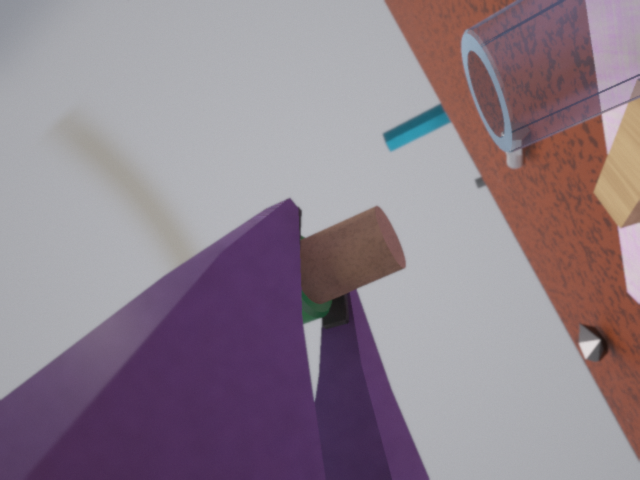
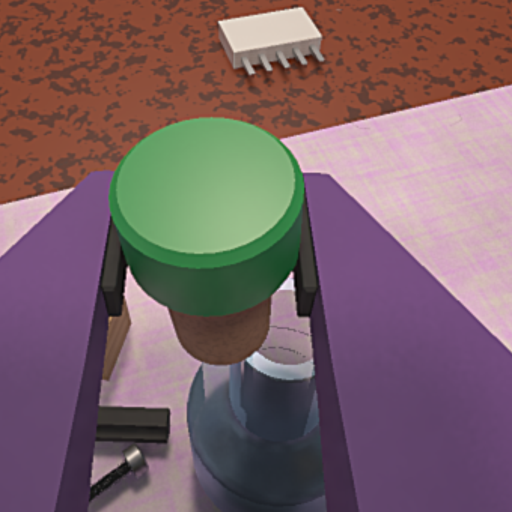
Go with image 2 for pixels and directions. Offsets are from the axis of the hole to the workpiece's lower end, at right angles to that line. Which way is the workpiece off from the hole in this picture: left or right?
left
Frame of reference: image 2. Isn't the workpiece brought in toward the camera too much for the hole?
Yes
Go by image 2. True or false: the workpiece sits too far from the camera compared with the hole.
False
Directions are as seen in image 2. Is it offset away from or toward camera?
Toward
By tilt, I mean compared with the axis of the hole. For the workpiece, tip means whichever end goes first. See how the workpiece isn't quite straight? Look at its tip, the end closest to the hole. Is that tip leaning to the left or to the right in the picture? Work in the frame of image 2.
Right
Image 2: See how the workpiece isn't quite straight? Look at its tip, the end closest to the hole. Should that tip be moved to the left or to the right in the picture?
Left
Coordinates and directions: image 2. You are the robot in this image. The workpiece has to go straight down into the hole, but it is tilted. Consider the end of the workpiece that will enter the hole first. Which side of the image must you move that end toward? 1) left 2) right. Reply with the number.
1
